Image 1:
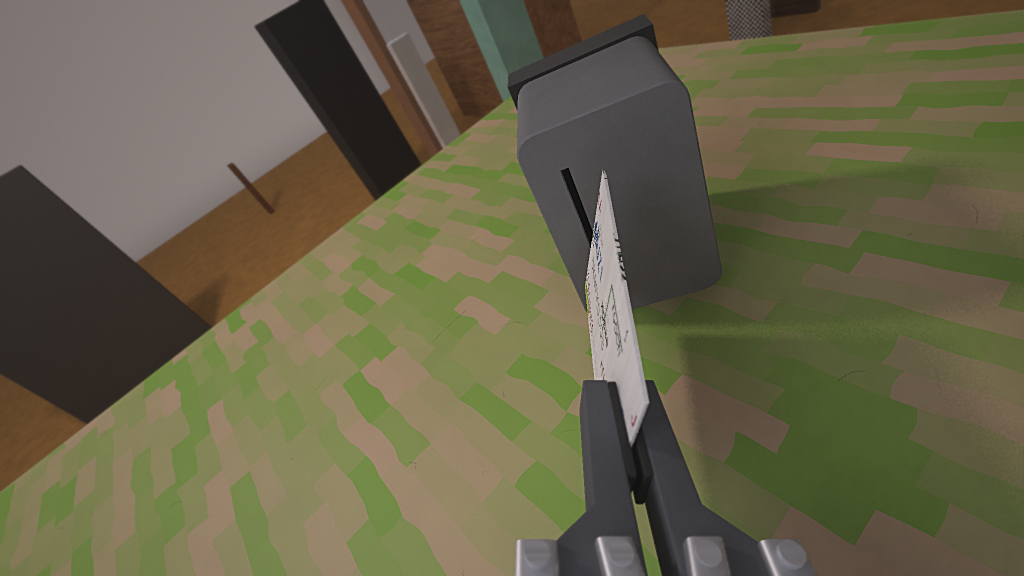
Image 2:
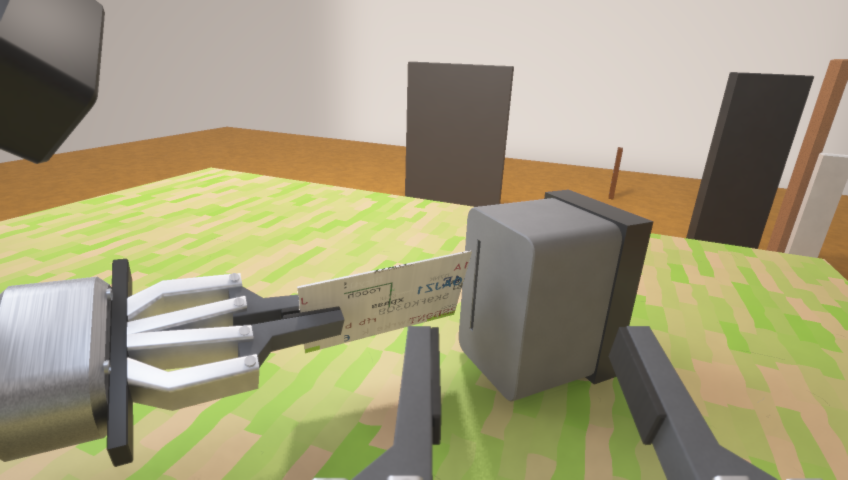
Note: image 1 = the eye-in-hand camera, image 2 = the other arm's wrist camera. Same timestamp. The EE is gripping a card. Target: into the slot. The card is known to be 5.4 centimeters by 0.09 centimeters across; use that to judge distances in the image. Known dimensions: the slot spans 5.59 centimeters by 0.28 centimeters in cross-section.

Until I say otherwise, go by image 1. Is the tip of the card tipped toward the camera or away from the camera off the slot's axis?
toward

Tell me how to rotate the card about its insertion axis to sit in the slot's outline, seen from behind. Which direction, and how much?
Counterclockwise, 23.2 degrees

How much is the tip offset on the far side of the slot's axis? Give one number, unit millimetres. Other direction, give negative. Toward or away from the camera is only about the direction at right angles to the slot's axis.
-4.9

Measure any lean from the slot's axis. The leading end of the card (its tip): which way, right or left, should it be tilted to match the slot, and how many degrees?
Left, 2.4°

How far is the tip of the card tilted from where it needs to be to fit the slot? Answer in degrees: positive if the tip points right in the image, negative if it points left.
+2.4°
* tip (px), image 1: (593, 234)
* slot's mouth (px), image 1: (588, 230)
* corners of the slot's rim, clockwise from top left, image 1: (561, 171), (568, 168), (611, 280), (605, 282)
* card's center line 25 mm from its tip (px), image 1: (600, 282)
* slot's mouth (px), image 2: (474, 287)
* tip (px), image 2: (462, 284)
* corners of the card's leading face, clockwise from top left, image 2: (471, 251), (472, 253), (454, 313), (454, 311)
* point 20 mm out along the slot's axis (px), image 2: (443, 293)
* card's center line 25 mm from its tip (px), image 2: (419, 294)
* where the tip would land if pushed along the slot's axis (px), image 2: (477, 281)
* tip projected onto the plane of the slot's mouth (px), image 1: (591, 219)

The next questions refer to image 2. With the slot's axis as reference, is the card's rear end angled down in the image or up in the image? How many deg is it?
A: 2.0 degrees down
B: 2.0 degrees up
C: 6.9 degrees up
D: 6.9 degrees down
A

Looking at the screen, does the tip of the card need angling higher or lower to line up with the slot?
Lower
